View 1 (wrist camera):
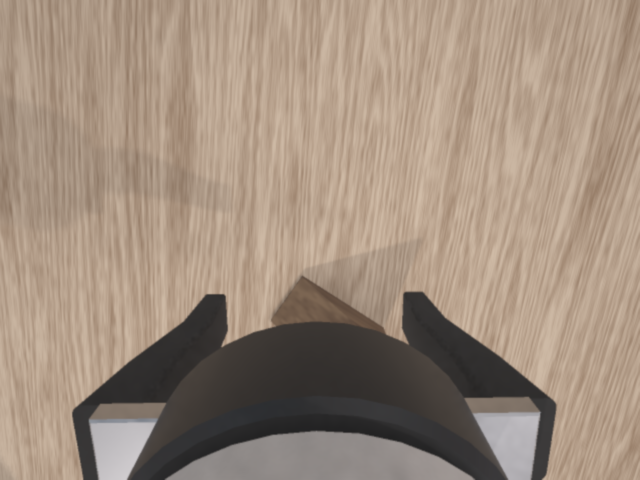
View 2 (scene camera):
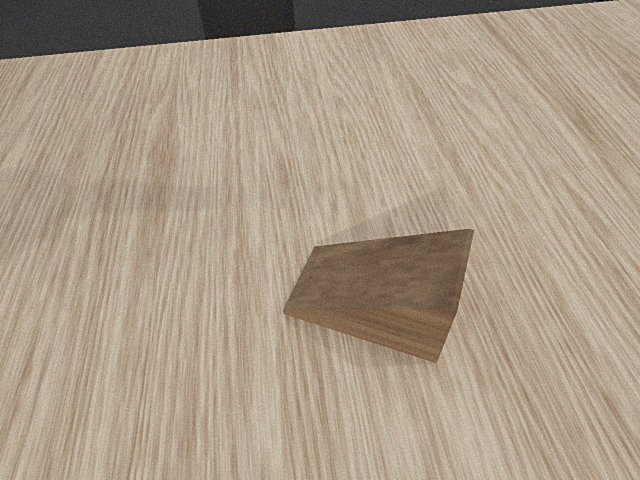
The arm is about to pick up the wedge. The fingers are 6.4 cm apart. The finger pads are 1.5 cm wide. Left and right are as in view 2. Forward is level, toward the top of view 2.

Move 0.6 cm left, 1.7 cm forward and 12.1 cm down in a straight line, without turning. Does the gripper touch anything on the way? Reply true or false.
true
